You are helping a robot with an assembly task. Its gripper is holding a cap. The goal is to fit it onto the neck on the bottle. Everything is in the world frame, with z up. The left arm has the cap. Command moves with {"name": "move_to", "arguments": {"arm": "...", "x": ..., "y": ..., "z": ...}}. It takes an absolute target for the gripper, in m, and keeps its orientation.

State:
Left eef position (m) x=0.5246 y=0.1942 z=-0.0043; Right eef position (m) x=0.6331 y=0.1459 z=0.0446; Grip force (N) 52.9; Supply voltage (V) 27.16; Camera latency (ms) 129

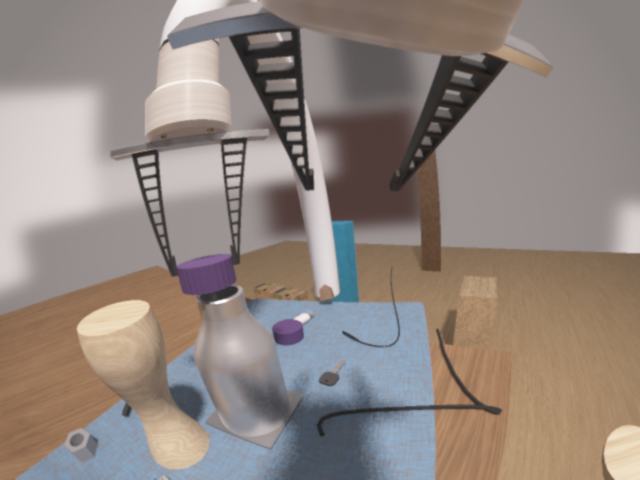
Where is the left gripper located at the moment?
x=0.5246 y=0.1942 z=-0.0043
